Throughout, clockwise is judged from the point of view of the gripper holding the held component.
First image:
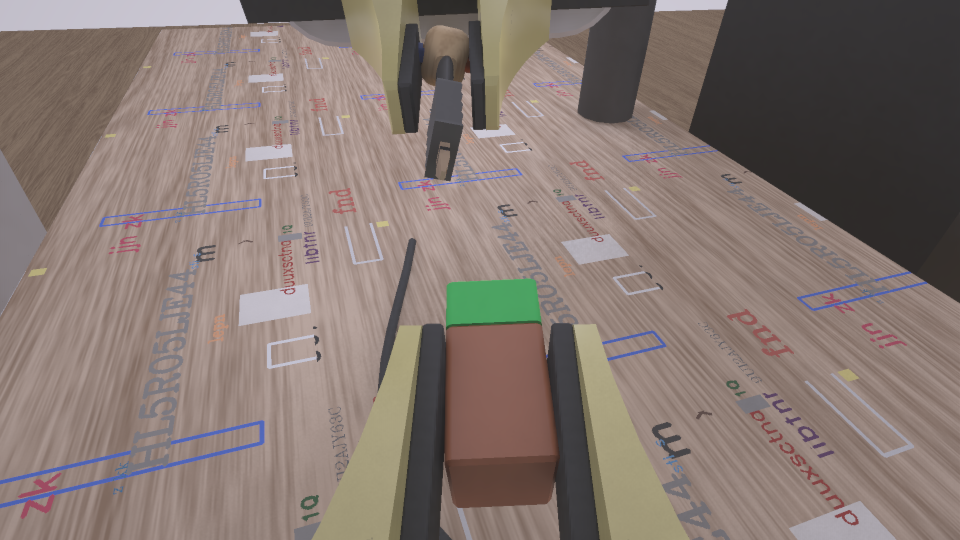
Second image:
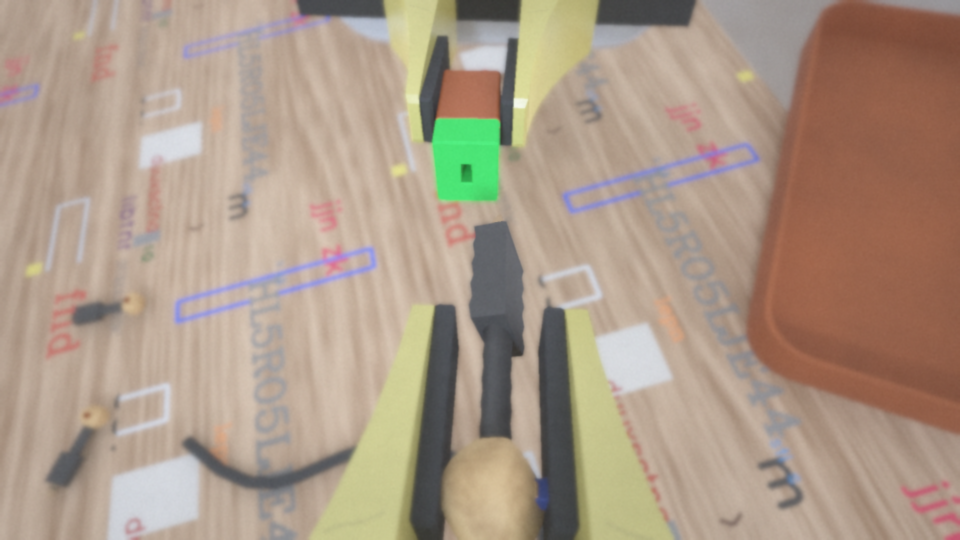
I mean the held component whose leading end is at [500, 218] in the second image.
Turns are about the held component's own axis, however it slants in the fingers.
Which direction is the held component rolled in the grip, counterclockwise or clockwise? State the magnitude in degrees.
Counterclockwise, 15°
